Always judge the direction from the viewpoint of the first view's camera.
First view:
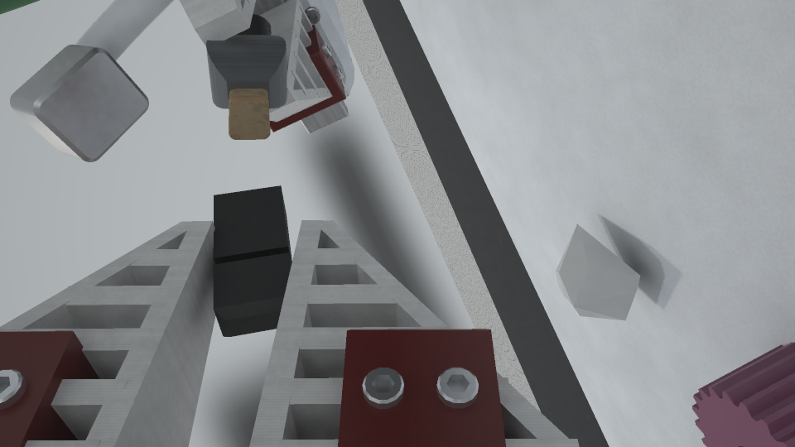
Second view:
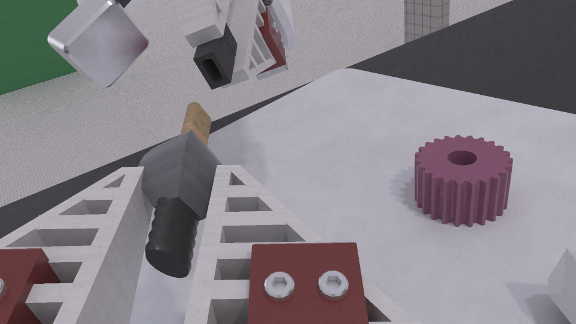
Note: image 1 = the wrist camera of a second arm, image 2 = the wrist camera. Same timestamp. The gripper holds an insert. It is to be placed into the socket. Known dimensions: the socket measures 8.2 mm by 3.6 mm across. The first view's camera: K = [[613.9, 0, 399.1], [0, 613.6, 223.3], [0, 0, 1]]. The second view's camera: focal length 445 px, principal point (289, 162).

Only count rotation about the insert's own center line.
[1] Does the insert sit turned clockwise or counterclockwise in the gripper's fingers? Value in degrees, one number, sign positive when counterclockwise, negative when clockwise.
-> -28
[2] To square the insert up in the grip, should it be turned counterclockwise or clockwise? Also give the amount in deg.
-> 28° counterclockwise
